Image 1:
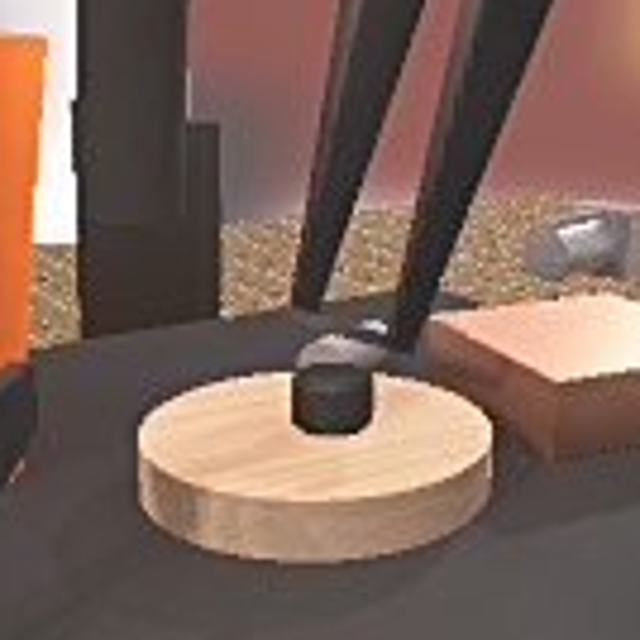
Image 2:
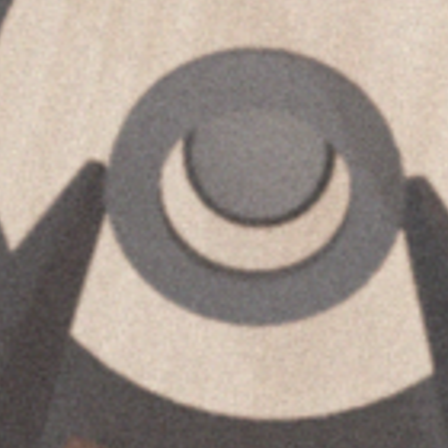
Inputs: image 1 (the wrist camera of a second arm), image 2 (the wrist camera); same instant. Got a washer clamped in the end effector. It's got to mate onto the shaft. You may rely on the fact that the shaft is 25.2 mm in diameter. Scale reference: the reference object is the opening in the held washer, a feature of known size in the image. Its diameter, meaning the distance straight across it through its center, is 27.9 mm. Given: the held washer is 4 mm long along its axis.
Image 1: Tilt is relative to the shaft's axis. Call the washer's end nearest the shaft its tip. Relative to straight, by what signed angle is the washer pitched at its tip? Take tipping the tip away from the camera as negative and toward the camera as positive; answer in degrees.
+15.2°
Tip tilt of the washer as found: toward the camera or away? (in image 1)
As found, the tip is tilted 15.2° toward the camera.
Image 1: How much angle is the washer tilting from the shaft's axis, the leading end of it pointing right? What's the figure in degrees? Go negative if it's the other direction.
-15.1
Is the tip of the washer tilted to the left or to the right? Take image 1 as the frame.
The tip is tilted to the left.
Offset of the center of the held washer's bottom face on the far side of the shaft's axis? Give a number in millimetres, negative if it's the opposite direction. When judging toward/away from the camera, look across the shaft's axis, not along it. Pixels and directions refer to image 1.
3.3
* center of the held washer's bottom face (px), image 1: x=345, y=336
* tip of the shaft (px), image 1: x=332, y=372
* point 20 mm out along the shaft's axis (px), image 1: x=333, y=308
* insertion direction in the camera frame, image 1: [-0.03, 0.98, 0.21]
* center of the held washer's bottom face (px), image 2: x=255, y=187
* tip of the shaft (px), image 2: x=258, y=152
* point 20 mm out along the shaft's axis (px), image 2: x=253, y=156
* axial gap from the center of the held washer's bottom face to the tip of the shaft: 10.3 mm
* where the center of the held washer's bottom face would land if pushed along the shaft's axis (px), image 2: x=258, y=183
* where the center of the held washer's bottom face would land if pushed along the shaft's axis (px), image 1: x=345, y=369
